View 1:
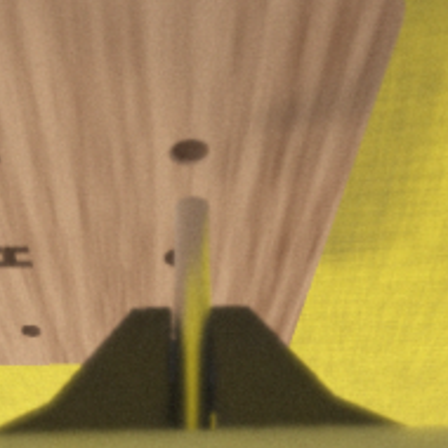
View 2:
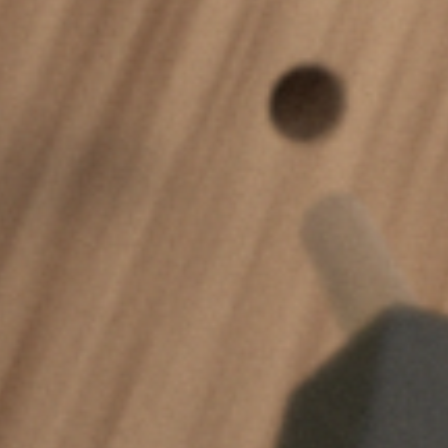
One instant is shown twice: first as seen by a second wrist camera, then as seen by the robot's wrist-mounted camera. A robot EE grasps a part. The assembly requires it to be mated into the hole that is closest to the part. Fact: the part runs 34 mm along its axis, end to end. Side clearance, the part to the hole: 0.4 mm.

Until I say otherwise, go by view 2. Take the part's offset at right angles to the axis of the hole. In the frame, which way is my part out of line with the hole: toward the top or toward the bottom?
bottom

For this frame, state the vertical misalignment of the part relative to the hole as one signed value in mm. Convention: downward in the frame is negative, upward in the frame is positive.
-3.6 mm

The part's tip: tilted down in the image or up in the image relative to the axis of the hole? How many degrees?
Up, 6°
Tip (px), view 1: (192, 207)
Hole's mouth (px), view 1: (190, 153)
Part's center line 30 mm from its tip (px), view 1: (192, 409)
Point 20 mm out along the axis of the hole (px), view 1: (193, 277)
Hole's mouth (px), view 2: (306, 105)
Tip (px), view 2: (334, 228)
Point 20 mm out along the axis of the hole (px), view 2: (398, 221)
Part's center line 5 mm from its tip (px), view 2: (356, 272)
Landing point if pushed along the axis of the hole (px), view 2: (287, 159)
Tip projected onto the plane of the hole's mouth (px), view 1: (190, 136)
